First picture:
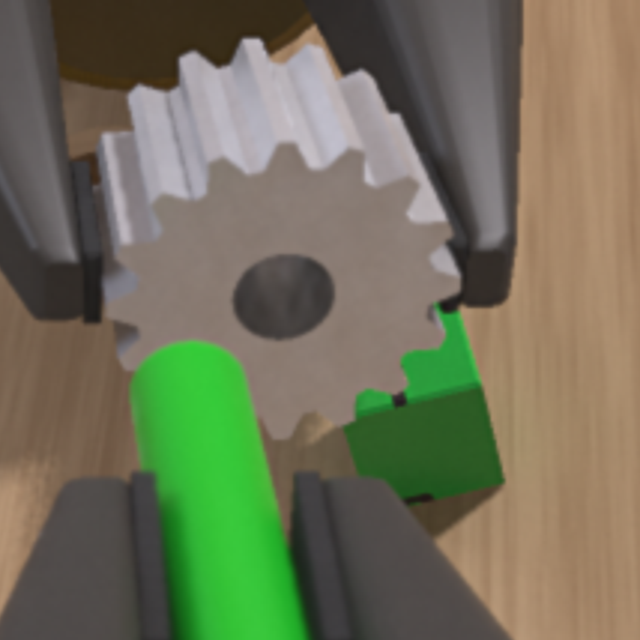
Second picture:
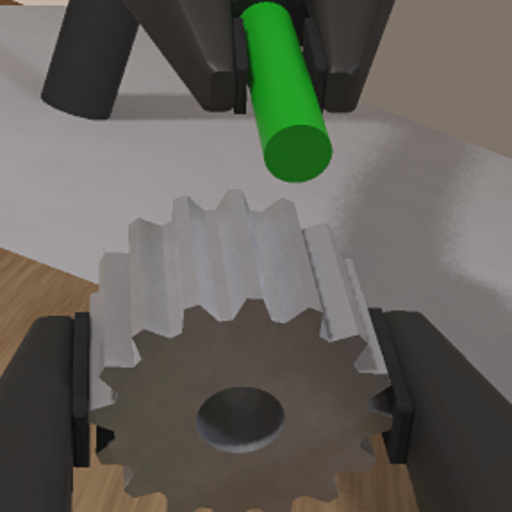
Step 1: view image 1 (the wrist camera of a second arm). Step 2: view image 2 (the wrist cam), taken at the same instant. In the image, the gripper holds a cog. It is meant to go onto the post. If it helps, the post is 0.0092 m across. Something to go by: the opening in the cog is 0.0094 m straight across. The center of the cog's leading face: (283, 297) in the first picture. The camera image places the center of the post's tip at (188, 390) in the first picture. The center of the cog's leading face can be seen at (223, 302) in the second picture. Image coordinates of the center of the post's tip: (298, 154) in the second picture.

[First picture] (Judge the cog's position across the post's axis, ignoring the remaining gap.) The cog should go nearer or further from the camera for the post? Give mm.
Nearer, 9 mm.
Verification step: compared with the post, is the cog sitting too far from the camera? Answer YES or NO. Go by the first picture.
YES
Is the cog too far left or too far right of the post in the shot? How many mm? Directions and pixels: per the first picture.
Right, 10 mm
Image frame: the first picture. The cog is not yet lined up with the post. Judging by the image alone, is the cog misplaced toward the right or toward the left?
Toward the right
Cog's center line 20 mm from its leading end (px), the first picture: (250, 186)
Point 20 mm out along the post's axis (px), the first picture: (161, 256)
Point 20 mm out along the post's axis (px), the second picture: (320, 239)
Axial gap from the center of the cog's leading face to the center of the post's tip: 23 mm
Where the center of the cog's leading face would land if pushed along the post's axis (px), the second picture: (209, 197)
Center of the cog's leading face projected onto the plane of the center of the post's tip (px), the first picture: (330, 455)
